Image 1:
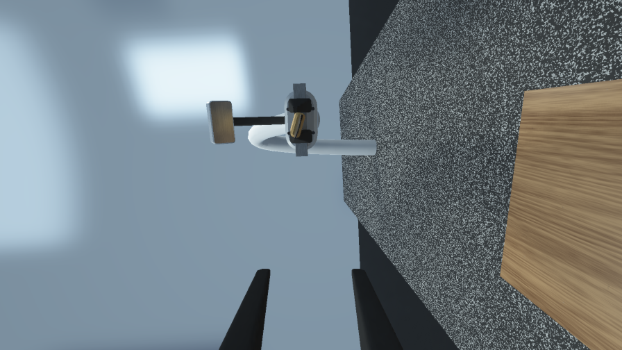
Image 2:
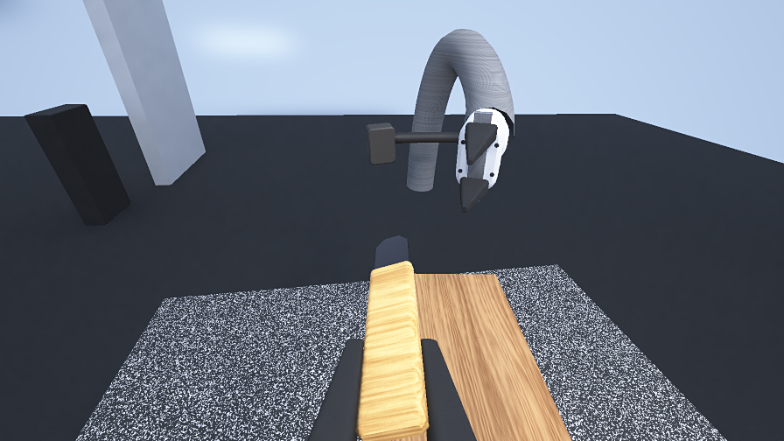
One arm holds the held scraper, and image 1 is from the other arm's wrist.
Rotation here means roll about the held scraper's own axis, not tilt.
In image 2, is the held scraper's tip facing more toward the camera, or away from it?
away

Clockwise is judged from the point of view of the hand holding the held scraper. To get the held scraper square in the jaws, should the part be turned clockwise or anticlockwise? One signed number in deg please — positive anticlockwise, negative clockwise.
-18

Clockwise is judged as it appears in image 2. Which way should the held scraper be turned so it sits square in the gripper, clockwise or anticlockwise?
clockwise
